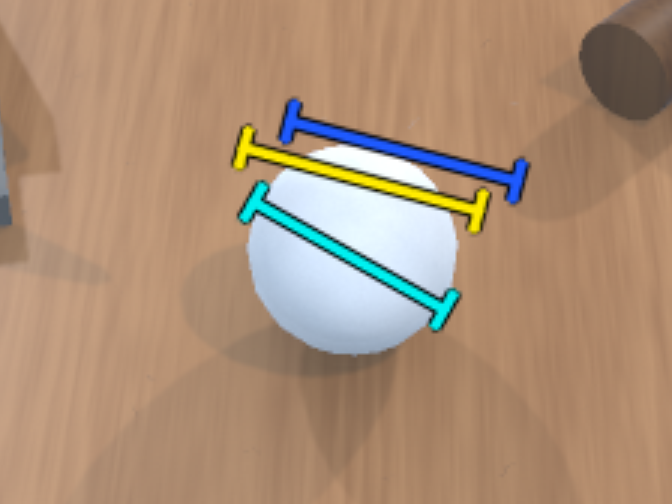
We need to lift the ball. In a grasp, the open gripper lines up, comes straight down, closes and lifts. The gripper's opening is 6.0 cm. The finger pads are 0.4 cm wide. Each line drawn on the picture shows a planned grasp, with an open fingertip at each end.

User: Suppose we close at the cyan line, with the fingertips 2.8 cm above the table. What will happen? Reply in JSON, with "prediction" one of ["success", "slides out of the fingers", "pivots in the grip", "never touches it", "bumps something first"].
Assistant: {"prediction": "success"}
